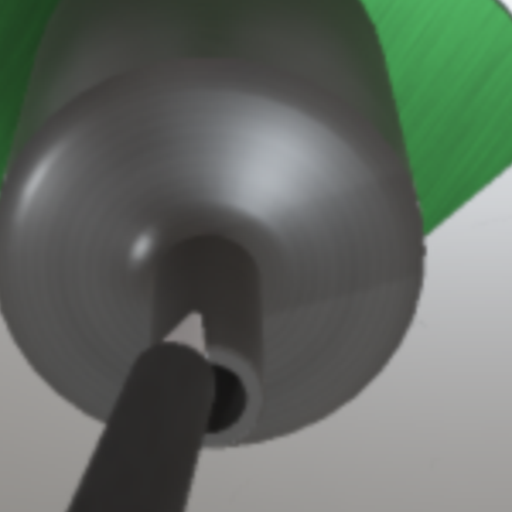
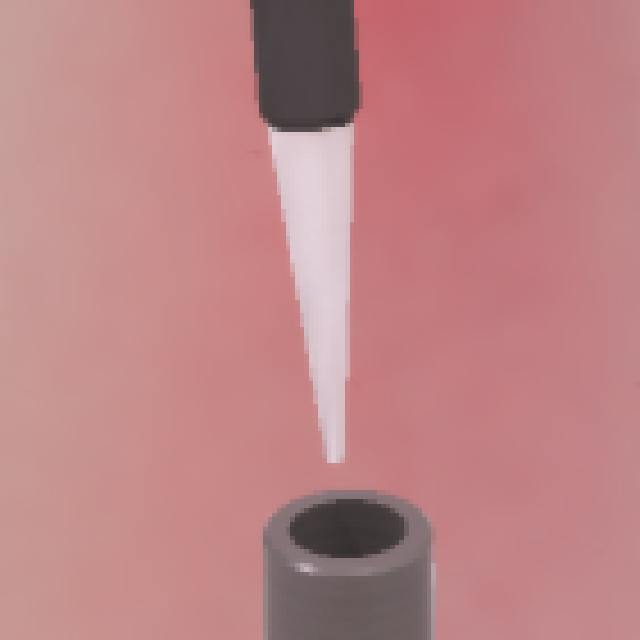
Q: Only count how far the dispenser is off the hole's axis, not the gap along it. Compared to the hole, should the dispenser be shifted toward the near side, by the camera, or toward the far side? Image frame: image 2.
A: Toward the near side, 9.8 mm.
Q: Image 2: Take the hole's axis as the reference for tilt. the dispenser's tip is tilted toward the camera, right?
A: yes
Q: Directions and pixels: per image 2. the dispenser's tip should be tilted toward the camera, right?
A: no
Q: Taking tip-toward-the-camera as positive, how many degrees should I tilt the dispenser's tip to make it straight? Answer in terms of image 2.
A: -16 degrees
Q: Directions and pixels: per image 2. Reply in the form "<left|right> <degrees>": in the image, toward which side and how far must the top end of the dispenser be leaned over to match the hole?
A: right 3
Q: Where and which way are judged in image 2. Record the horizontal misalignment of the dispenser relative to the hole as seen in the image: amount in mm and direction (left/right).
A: 0.9 mm left
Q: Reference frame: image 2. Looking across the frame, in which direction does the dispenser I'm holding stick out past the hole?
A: To the left.
